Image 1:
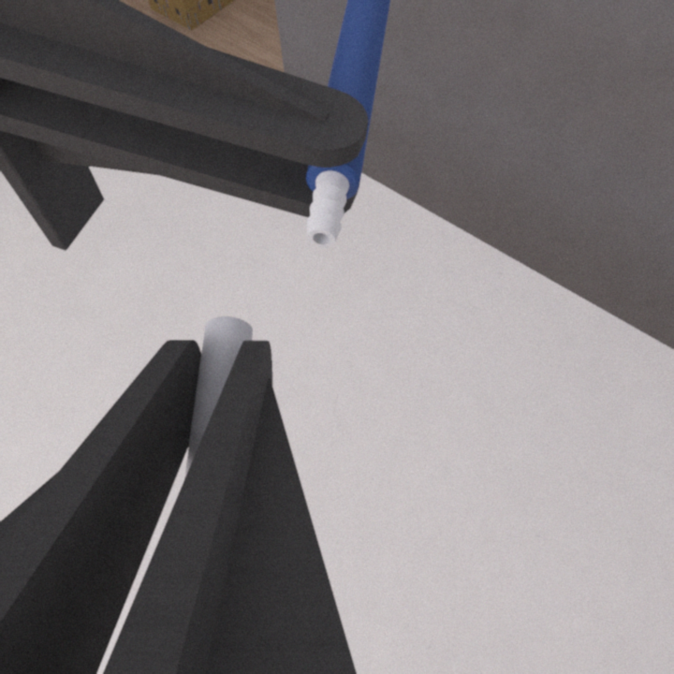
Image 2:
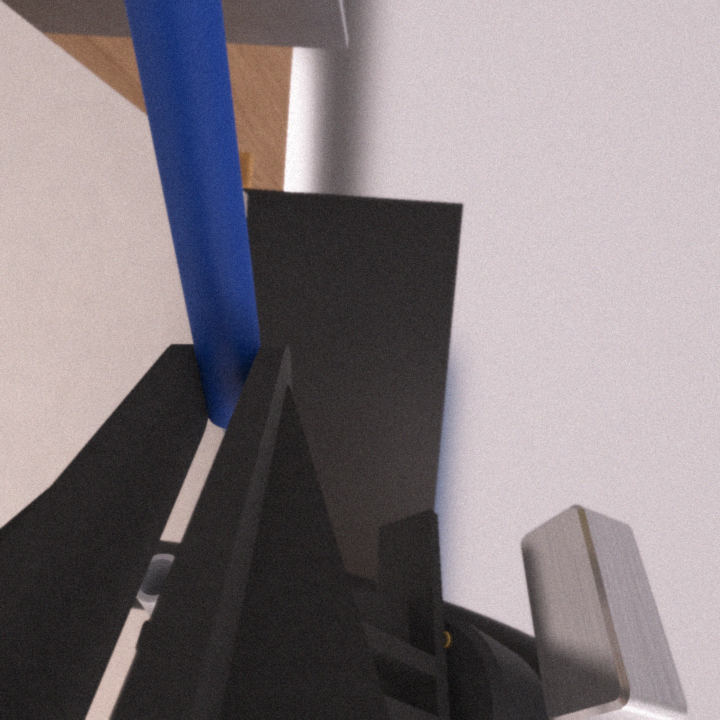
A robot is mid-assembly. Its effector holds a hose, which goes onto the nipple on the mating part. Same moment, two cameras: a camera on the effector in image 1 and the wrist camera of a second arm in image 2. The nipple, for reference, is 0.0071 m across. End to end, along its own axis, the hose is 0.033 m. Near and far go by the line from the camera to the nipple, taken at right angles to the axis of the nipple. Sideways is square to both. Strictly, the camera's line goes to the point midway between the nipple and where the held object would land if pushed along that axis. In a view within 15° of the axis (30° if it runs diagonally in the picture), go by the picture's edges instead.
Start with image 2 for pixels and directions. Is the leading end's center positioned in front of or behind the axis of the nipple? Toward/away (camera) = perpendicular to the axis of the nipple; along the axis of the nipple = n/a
In front

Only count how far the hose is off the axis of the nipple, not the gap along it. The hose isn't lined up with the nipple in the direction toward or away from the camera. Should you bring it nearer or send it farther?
Farther

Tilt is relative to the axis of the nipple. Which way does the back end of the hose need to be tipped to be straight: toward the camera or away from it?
The back end needs to be tipped toward the camera.

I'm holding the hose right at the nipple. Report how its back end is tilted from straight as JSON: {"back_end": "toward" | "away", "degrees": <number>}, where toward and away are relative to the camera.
{"back_end": "away", "degrees": 7.5}

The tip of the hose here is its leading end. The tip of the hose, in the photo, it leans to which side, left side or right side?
left

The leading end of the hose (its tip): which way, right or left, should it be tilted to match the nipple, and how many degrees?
Right, 3.6°
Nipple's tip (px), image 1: x=321, y=238
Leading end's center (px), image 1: x=229, y=327
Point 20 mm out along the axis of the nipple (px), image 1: x=304, y=325
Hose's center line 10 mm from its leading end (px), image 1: x=224, y=370
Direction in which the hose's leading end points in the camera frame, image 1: [0.00, -0.88, 0.47]
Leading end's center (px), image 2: x=157, y=576
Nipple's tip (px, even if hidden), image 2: x=246, y=464
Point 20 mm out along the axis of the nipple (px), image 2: x=255, y=524
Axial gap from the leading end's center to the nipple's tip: 14.3 mm
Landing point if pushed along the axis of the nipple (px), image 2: x=142, y=532
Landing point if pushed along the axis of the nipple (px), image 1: x=244, y=273
